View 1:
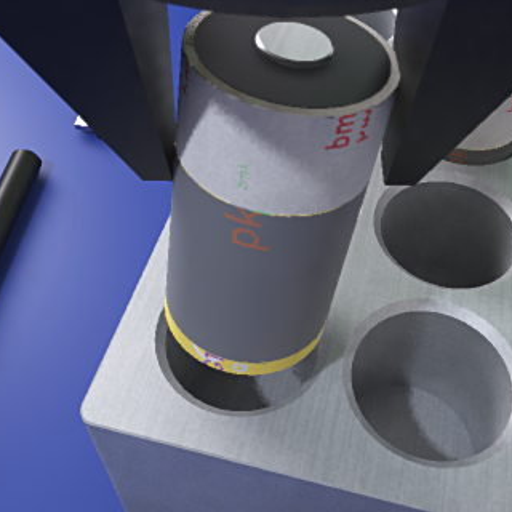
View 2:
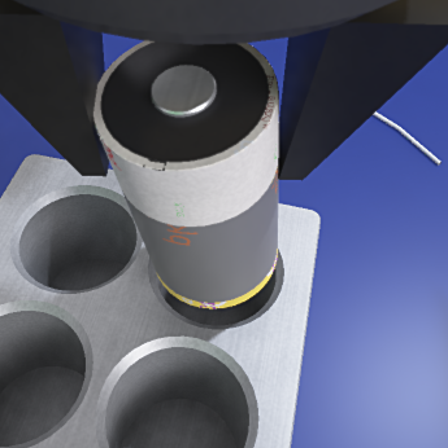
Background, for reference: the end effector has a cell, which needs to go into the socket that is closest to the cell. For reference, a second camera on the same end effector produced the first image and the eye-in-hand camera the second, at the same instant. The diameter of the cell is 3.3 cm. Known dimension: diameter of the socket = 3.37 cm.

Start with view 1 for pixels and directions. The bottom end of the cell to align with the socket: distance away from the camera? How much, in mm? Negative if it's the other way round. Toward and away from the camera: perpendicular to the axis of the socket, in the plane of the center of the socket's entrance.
-0.6
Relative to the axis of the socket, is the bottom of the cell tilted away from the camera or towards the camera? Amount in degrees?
Towards, 6°
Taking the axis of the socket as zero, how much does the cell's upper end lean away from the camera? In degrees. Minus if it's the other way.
6
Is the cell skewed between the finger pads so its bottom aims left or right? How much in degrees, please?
Left, 8°
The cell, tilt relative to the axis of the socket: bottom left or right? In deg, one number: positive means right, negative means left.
-8
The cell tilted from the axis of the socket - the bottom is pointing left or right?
Left
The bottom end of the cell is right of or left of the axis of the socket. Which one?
Right
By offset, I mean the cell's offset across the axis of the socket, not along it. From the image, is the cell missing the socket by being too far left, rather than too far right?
No
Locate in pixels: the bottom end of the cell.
(246, 306)
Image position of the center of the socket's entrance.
(243, 332)
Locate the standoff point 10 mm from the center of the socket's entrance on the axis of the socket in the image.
(242, 307)
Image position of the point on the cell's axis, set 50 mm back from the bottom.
(282, 108)
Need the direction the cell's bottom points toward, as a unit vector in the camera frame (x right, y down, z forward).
[-0.16, 0.74, 0.65]
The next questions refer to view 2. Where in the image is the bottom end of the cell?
(214, 249)
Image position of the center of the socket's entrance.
(216, 266)
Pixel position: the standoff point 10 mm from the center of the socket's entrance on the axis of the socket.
(217, 246)
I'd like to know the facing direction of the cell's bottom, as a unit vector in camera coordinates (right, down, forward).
[0.11, 0.55, 0.83]
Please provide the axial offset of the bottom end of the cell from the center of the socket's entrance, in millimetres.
9.3 mm
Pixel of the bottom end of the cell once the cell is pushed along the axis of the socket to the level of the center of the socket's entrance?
(213, 268)
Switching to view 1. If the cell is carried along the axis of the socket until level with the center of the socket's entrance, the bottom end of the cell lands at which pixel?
(247, 329)
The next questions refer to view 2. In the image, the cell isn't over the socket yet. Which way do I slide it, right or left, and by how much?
Right, 0.7 mm
